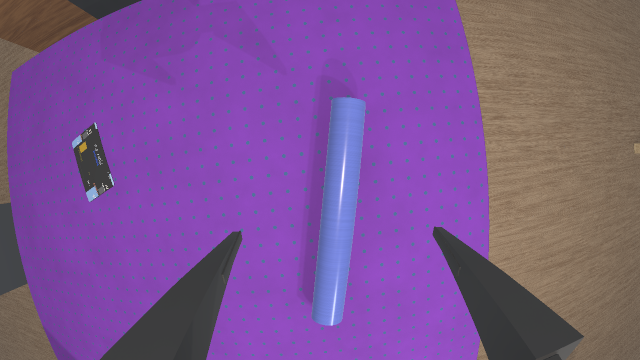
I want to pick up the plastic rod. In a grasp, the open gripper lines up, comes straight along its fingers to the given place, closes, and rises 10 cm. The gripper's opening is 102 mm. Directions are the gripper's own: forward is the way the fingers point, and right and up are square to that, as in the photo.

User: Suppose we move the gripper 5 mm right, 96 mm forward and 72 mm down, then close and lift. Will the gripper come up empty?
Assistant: No

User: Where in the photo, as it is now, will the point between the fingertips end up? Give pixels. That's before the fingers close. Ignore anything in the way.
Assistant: (335, 241)
